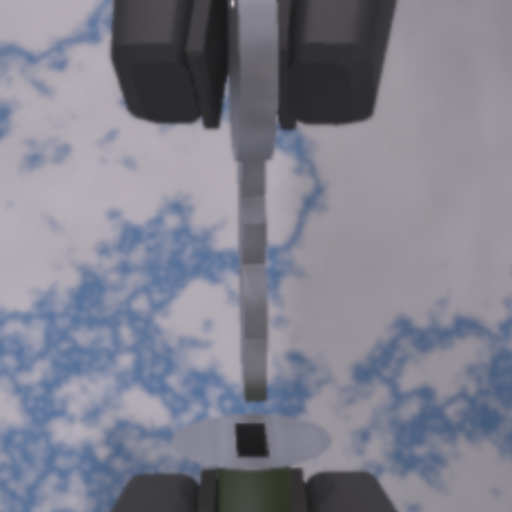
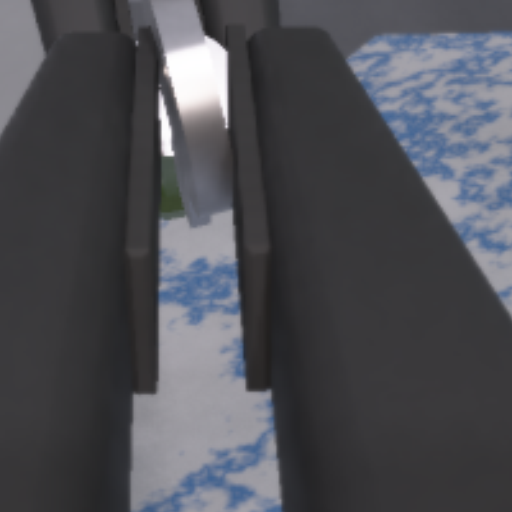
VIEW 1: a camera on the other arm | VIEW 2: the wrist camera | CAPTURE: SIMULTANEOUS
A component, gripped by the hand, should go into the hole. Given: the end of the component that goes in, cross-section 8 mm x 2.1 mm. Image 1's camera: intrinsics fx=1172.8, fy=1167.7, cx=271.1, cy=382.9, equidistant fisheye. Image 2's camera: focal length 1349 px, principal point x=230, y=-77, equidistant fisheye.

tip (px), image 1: x=254, y=397
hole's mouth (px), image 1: x=251, y=440
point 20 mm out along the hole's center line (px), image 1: x=248, y=214
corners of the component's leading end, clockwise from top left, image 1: x=242, y=393, x=264, y=392, x=266, y=401, x=244, y=402
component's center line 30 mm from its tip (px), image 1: x=250, y=86
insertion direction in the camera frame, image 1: [0.01, 0.95, 0.30]
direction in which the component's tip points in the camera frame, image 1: [0.01, 0.94, 0.35]
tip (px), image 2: x=191, y=196
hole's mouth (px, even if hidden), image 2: x=175, y=92
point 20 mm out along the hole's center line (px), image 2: x=173, y=31
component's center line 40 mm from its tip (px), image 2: x=186, y=62
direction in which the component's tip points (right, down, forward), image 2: [-0.02, 0.44, 0.90]
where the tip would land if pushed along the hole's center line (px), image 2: x=191, y=196
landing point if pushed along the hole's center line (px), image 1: x=254, y=399
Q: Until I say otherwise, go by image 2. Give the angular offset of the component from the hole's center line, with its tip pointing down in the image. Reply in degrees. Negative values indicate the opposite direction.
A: 3
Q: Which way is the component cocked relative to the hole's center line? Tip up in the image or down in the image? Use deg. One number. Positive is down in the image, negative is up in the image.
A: 3
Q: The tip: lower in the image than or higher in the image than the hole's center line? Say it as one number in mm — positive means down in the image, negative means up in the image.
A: 11
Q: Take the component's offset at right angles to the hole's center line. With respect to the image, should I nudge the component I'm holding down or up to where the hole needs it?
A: up
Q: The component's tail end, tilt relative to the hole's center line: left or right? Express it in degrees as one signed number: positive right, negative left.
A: -1
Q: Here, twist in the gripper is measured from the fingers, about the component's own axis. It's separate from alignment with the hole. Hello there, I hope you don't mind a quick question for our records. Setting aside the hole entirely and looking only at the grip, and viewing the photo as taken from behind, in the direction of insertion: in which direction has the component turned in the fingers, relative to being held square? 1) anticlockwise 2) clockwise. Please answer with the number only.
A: 1
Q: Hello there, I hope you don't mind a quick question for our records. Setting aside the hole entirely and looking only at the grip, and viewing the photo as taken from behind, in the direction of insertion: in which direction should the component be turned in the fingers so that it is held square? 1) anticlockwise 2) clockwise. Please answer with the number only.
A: 2
